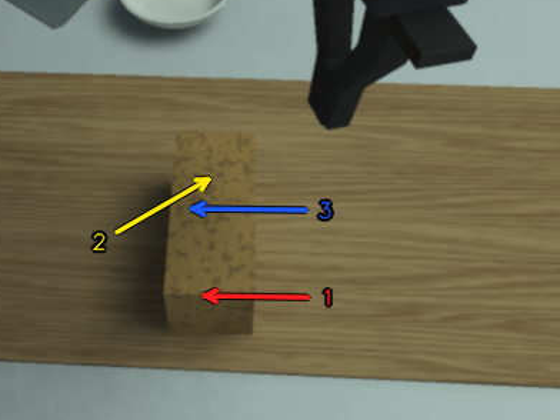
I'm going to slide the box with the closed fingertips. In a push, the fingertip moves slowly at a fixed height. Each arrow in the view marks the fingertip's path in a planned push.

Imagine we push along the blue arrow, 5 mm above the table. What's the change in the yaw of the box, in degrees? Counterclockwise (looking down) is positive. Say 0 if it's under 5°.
39
